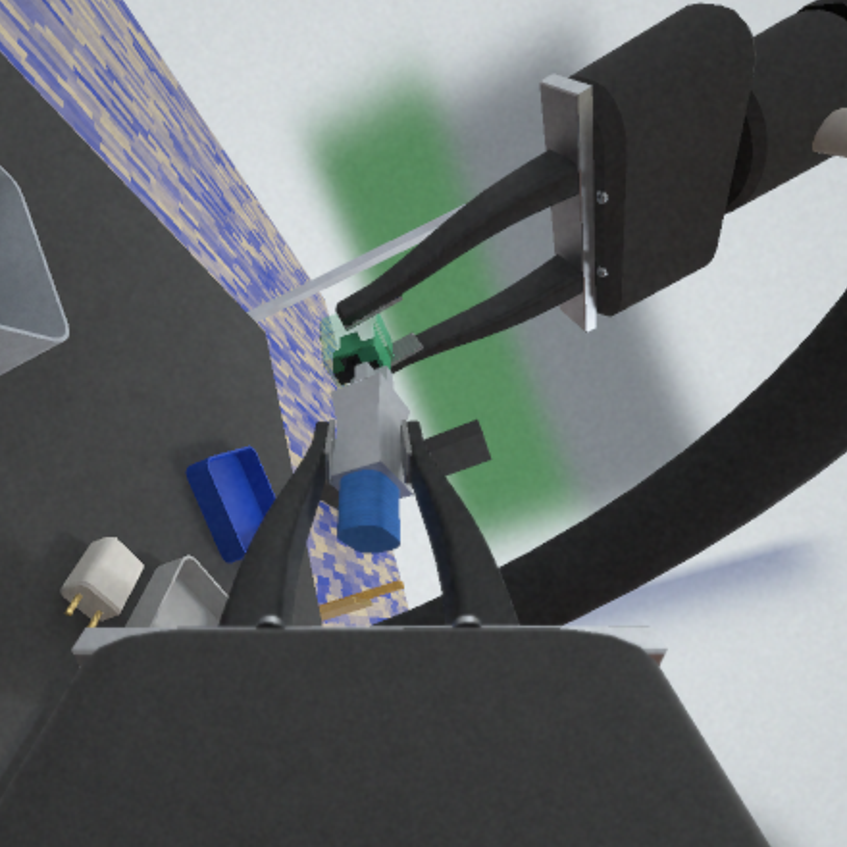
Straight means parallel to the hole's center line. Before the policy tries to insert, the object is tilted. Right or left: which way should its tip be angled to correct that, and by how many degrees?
Left, 2.3 degrees
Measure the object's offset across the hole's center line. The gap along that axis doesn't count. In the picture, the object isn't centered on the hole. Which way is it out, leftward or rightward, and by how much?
Rightward, 5.9 mm
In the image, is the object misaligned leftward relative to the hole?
No
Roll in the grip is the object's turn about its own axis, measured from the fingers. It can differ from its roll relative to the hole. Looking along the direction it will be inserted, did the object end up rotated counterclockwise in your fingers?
Yes
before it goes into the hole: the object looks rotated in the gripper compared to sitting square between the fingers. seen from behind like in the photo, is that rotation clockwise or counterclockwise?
counterclockwise
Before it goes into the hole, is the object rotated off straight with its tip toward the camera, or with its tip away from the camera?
It's rotated with its tip toward the camera.
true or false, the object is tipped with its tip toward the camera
true
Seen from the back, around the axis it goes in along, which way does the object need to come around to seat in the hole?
Clockwise
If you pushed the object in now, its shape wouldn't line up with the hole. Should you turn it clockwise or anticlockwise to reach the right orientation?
Turn it clockwise.
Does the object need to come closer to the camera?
No.
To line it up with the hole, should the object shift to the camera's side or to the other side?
the other side
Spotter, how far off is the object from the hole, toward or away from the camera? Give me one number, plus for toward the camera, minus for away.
+2.6 mm
